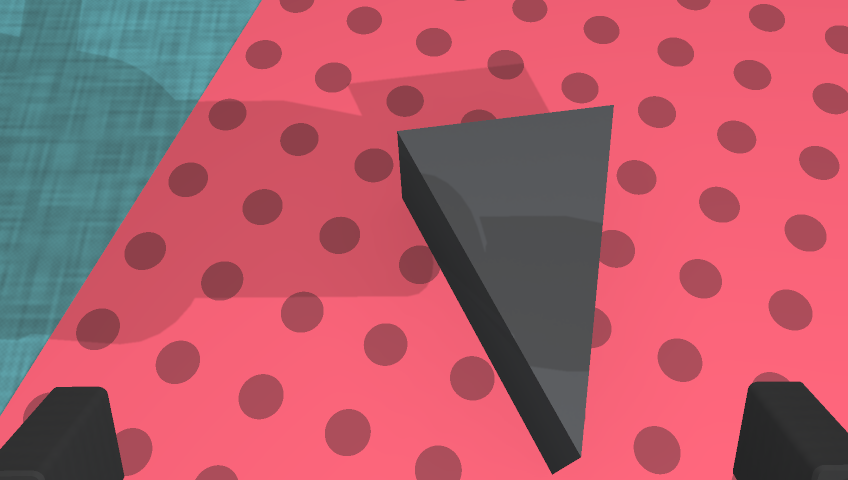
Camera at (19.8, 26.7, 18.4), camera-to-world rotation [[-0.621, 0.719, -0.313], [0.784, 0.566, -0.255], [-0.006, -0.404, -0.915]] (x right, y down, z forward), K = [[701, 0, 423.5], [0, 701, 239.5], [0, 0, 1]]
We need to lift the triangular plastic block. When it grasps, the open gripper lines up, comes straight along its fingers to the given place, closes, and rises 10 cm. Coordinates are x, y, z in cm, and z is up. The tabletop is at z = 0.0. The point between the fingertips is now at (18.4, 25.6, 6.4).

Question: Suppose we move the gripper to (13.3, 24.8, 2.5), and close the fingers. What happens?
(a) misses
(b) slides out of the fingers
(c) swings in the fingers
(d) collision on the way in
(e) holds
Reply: e
